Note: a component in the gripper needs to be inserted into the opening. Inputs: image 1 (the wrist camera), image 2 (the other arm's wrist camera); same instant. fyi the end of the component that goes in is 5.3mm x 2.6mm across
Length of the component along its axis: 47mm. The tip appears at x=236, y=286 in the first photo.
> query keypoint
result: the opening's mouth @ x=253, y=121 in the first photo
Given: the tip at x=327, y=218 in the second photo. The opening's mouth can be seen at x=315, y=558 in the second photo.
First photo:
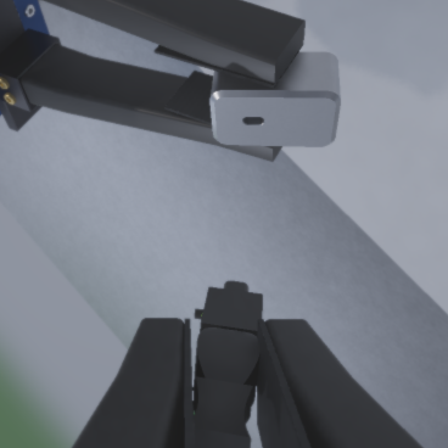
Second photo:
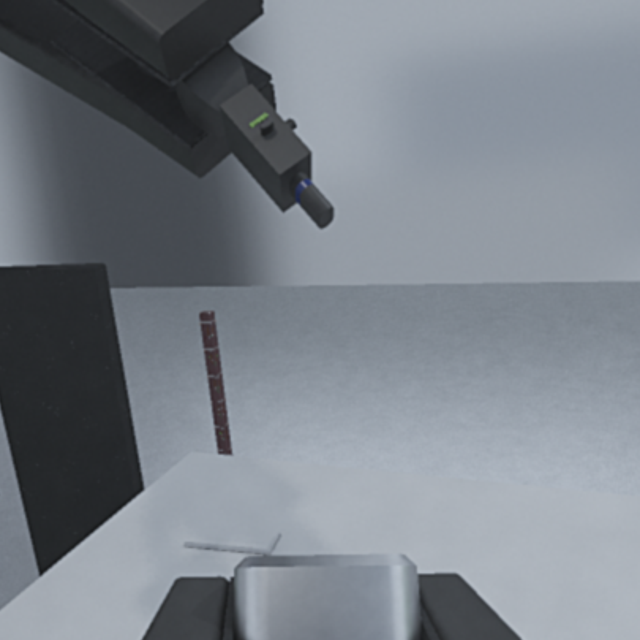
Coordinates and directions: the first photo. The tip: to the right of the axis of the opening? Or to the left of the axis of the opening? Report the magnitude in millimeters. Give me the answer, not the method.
Left, 1 mm
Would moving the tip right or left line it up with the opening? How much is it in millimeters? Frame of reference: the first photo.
Right, 1 mm
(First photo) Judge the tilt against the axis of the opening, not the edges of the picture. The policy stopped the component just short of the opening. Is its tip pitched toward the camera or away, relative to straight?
Its tip is pitched away from the camera.
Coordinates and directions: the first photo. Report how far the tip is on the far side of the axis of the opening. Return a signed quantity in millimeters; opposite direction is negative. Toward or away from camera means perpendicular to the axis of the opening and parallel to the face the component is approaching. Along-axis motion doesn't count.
+3
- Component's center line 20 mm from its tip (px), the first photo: x=230, y=337
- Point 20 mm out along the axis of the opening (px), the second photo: x=310, y=402
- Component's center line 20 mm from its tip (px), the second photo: x=243, y=122
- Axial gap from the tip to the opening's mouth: 46 mm
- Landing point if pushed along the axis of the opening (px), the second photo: x=341, y=557
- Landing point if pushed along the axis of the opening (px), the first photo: x=248, y=129
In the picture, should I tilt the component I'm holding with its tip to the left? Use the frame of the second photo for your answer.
Yes
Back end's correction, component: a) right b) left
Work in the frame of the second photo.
a
